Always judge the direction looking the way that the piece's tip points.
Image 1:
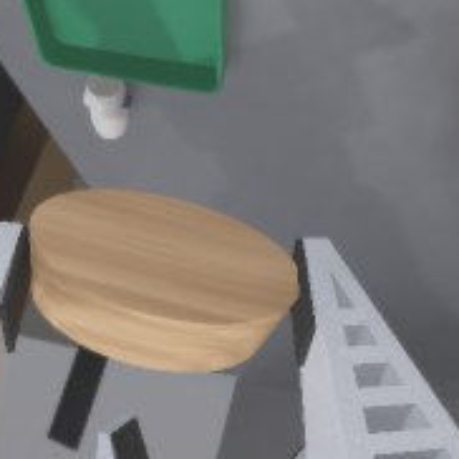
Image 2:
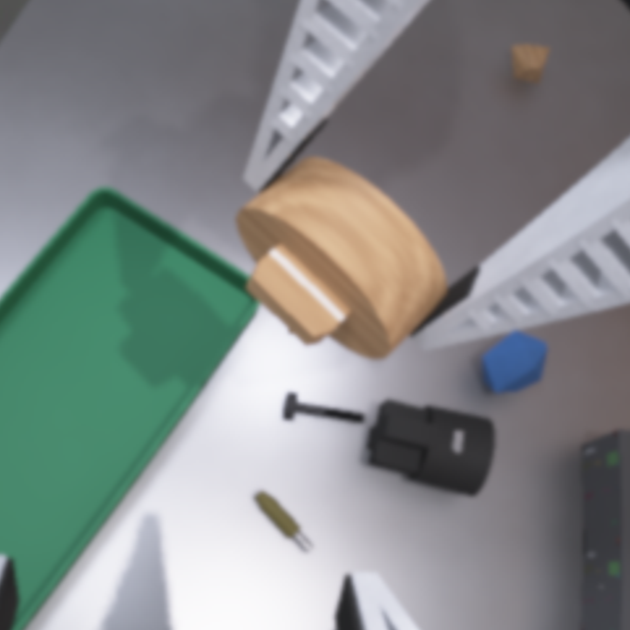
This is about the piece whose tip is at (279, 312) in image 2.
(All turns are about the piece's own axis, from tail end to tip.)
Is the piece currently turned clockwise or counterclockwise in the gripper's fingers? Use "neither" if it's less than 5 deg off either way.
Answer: Clockwise
